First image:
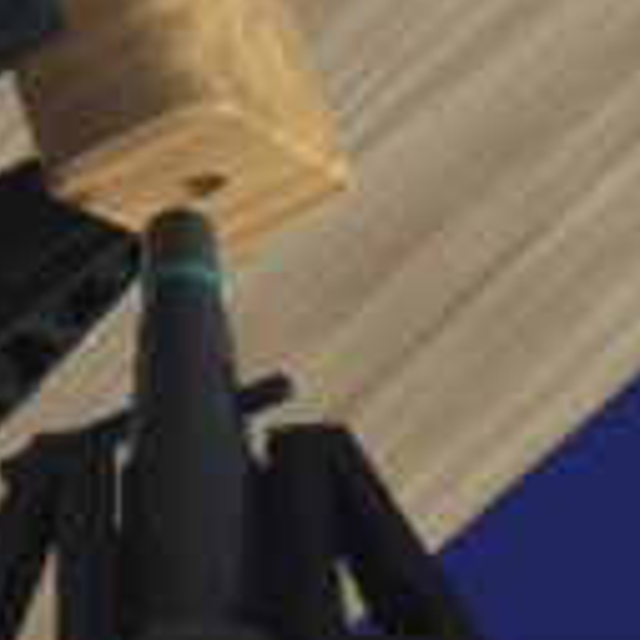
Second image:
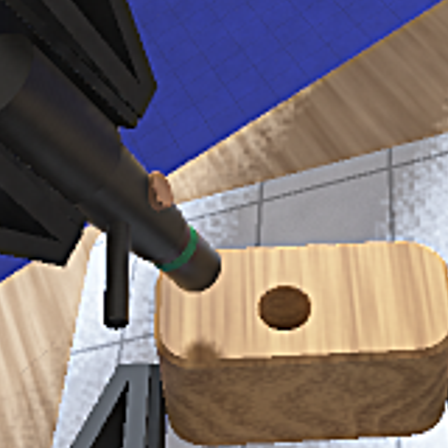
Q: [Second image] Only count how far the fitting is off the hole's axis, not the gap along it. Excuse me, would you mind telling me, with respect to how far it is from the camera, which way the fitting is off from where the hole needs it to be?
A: Too far from the camera
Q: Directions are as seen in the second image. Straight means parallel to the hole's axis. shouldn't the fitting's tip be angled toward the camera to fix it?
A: yes
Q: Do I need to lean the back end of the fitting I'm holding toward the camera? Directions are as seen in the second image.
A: No.
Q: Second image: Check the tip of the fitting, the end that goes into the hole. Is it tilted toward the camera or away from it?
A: Away from it
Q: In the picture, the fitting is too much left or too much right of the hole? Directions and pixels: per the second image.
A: Too much left
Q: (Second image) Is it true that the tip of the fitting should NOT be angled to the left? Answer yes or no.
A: no
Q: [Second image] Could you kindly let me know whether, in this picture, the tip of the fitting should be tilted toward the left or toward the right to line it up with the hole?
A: The tip should be tilted toward the left.
